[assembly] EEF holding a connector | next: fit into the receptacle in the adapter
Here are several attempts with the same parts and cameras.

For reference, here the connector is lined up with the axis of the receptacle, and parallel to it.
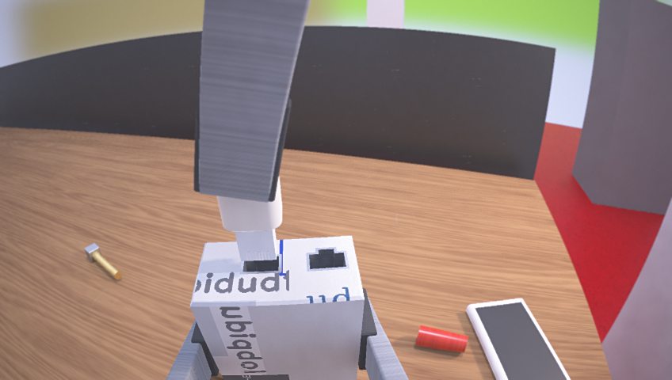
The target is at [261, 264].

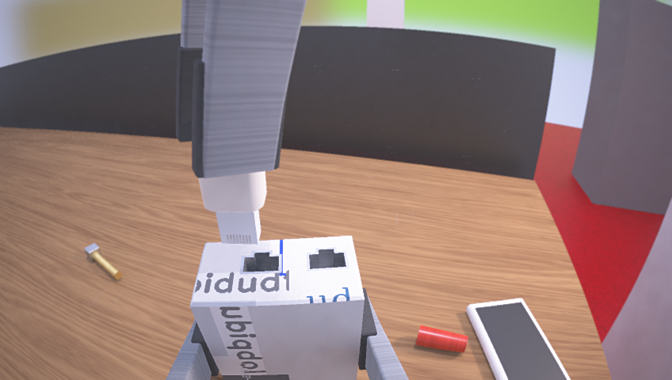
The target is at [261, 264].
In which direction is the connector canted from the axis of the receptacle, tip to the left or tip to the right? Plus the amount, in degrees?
left, 1.6°
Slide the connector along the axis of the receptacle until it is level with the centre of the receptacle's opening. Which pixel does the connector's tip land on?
[247, 264]
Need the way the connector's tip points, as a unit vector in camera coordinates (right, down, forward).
[-0.03, 0.83, 0.56]

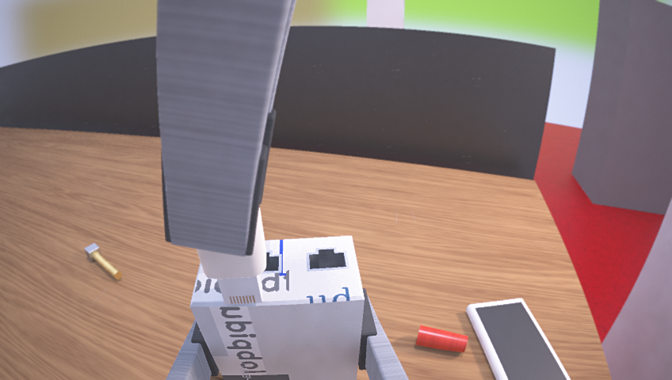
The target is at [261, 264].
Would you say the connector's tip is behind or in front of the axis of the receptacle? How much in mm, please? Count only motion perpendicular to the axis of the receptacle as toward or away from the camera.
in front, 12.8 mm
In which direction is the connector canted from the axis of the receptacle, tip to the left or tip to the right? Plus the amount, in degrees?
0.0°
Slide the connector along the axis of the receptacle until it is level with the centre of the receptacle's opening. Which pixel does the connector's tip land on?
[244, 296]
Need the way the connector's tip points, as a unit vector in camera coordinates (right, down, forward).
[0.00, 0.83, 0.55]

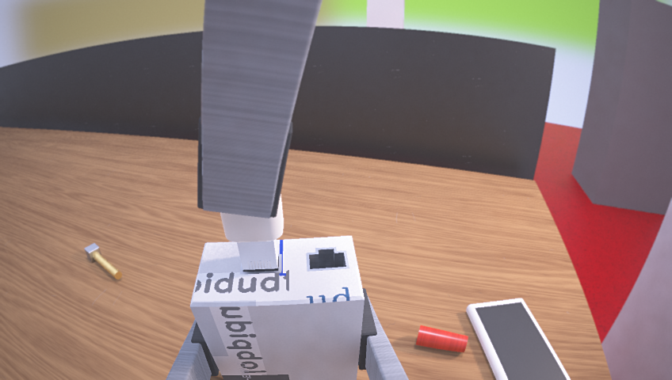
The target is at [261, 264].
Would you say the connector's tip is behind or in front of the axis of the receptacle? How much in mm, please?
0.0 mm
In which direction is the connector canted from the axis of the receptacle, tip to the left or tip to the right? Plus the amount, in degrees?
0.0°
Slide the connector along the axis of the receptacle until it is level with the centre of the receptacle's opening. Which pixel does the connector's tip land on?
[261, 264]
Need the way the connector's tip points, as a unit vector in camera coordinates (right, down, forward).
[0.00, 0.83, 0.55]

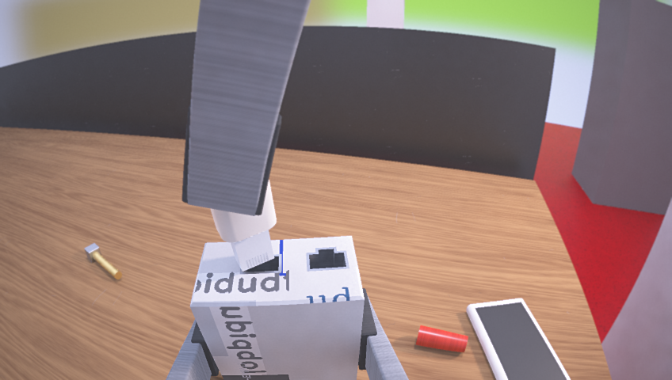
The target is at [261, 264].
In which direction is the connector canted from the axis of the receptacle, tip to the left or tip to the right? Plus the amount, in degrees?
right, 3.0°
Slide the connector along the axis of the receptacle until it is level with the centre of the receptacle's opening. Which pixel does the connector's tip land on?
[255, 264]
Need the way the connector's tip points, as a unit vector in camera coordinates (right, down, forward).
[0.05, 0.83, 0.55]

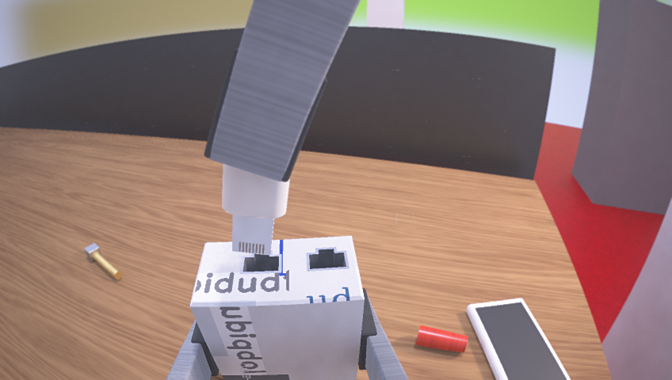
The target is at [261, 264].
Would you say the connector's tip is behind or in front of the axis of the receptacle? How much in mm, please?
in front, 5.2 mm
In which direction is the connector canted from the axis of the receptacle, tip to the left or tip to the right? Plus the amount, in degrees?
left, 10.7°
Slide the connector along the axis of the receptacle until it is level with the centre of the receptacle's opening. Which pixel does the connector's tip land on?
[257, 275]
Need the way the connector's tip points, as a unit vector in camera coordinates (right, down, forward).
[-0.16, 0.88, 0.45]
